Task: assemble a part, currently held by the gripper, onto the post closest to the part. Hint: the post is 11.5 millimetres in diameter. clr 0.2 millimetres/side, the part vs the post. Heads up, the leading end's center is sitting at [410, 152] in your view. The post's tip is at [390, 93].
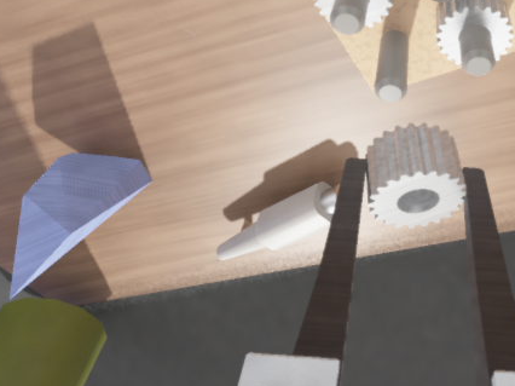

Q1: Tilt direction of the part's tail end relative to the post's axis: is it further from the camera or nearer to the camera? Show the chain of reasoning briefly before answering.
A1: Leading end at [410, 152]
10 mm back along its center line: [415, 182]
If it were straight, that would be at [410, 181]
The difference has a component of 1.5 px further from the camera
At about 2.27 px/mm, that's 1.5 / 2.27 = 0.7 mm
Its tail end leans asin(0.7 / 10) = 4° that way, so its leading end points nearer to the camera
=> further
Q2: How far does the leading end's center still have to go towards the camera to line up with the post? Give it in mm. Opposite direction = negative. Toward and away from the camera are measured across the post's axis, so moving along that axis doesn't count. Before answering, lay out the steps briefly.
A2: Leading end at [410, 152], post at [390, 93]
Gap along the axis ≈ 25.4 mm
Pushed straight on, it lands at [412, 91]
Its miss has a component of 3.6 px nearer to the camera
Scale that way ≈ 2.13 px/mm
Offset = 3.6 / 2.13 = 1.7 mm
=> -1.7
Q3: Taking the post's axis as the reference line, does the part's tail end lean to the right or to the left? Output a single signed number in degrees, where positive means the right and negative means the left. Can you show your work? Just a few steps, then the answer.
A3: Leading end at [410, 152]
10 mm back along its center line: [415, 182]
If it were straight, that would be at [410, 181]
The difference has a component of 5.6 px to the right
At about 3.56 px/mm, that's 5.6 / 3.56 = 1.6 mm
Its tail end leans asin(1.6 / 10) = 9° that way, so its leading end points to the left
=> 9
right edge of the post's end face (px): [401, 94]
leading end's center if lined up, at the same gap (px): [385, 154]
